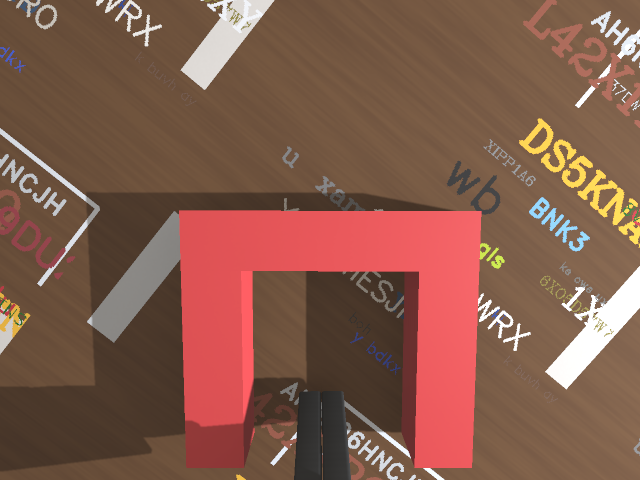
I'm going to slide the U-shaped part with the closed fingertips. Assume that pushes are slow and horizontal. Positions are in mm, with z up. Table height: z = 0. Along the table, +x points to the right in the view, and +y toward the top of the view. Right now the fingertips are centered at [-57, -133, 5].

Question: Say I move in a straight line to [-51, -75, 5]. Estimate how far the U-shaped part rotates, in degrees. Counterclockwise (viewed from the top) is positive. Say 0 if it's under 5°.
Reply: 0
